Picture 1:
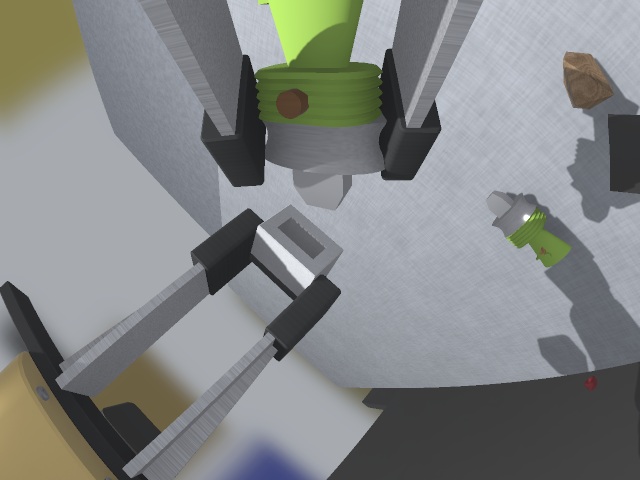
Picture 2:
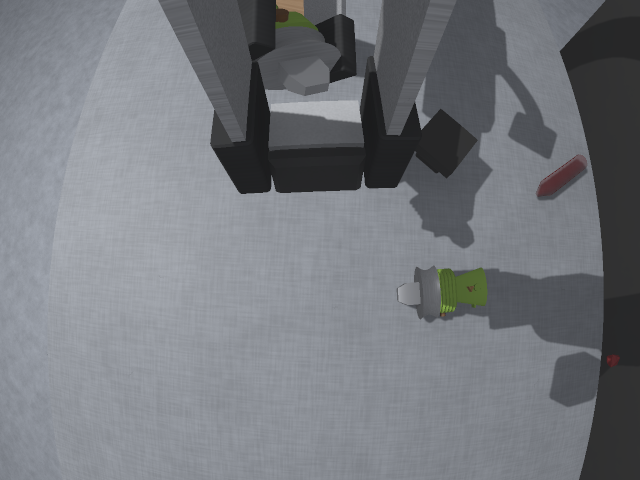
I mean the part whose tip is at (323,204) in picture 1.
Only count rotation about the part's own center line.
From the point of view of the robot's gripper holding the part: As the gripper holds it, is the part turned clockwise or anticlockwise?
clockwise

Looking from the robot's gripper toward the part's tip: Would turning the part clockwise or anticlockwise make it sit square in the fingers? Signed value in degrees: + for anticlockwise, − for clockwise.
27

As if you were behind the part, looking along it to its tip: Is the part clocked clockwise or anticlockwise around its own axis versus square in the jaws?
clockwise

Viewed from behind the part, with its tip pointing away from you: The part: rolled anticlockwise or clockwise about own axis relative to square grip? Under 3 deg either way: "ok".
clockwise

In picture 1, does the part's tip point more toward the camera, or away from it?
away
